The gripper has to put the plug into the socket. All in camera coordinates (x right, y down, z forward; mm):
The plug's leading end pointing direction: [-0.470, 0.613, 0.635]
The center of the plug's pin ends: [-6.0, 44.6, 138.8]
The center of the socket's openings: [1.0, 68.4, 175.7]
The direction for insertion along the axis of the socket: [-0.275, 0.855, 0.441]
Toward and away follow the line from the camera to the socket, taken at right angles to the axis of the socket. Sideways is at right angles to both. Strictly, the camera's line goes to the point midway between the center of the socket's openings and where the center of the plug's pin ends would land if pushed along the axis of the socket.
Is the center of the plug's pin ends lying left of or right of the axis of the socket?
left

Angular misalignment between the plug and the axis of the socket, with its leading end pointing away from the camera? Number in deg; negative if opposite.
13

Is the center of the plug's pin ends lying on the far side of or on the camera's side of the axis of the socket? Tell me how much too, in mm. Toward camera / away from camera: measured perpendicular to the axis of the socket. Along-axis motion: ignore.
25.6 mm to the camera's side

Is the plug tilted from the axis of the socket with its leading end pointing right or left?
left
